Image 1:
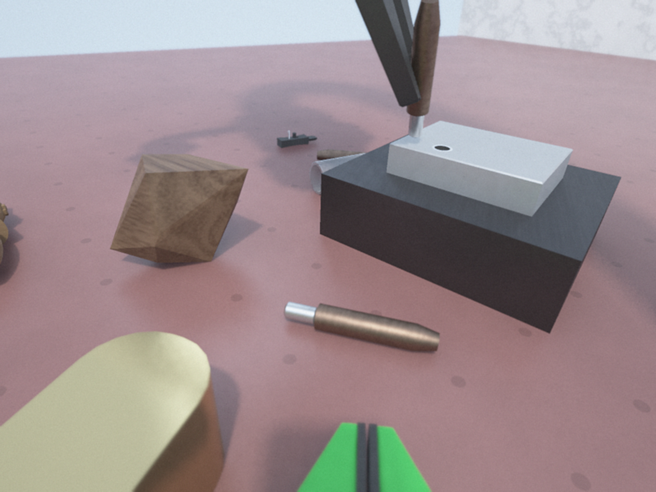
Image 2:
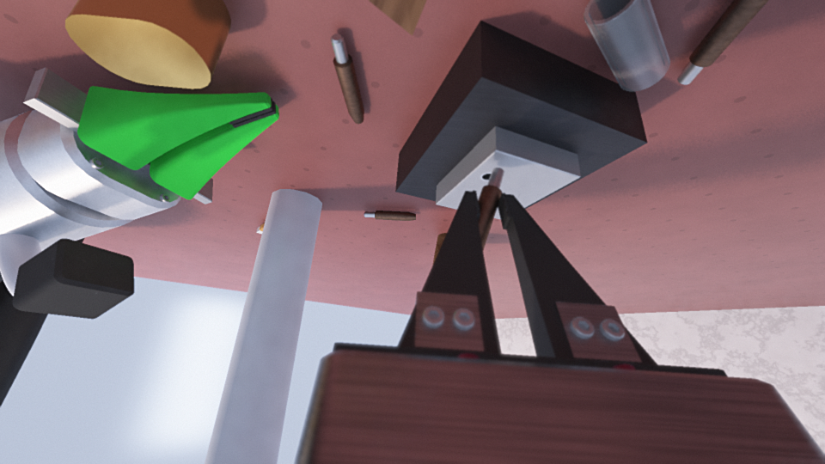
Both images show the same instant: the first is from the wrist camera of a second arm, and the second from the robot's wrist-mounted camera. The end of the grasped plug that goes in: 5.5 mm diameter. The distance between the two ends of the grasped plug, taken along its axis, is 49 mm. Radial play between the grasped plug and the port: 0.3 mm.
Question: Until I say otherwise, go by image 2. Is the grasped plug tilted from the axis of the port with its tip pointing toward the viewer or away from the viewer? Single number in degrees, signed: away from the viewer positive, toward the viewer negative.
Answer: 5.0

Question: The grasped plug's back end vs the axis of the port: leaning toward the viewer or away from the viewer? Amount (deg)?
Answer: 5.0 degrees toward

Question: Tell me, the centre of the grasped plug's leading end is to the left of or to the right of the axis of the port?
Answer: Right

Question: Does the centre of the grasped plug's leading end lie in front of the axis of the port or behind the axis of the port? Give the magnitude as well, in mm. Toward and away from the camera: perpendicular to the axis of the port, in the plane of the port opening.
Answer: 11 mm in front
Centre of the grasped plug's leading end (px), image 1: (414, 135)
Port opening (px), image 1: (442, 148)
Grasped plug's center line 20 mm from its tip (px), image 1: (420, 88)
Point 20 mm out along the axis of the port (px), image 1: (452, 95)
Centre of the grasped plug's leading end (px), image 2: (499, 170)
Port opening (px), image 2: (488, 176)
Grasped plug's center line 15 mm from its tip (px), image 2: (489, 198)
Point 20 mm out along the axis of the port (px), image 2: (489, 215)
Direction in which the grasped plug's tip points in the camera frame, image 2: [0.37, -0.87, 0.33]
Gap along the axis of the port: 3 mm
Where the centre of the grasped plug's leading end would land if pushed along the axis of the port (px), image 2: (498, 163)
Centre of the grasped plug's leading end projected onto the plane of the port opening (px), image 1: (413, 143)
